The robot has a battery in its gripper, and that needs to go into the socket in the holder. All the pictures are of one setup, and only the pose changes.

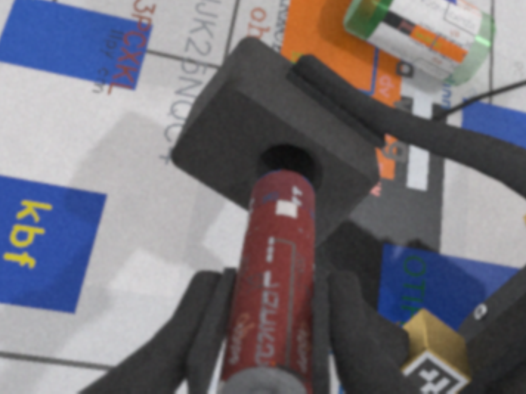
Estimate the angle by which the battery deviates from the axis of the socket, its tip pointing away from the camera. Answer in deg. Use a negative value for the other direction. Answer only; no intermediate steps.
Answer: 0
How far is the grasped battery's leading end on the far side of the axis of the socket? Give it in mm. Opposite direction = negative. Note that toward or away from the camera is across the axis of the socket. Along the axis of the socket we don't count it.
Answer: 0.0
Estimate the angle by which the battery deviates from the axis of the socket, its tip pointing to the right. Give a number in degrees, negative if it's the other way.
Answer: 0

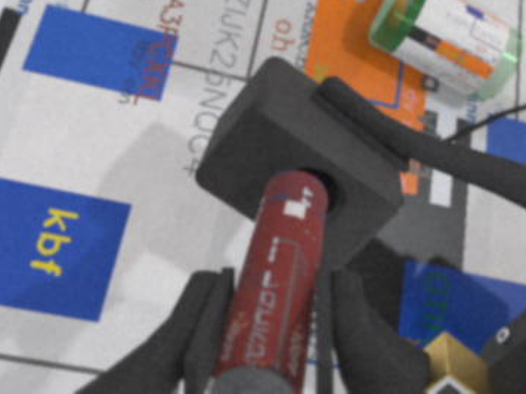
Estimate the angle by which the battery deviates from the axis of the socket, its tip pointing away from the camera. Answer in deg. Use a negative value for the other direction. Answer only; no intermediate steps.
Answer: 0
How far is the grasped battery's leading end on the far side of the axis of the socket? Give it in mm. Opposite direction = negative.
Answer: -5.1
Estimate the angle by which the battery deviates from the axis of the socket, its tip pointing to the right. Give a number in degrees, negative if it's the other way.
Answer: +3

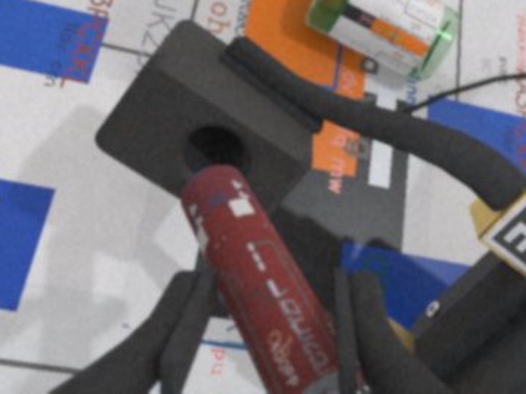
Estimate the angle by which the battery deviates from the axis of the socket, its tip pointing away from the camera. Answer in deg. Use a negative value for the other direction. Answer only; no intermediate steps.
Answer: -1
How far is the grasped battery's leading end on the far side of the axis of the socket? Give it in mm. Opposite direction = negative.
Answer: +1.9
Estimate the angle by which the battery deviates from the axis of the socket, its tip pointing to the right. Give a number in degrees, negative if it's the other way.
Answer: -31
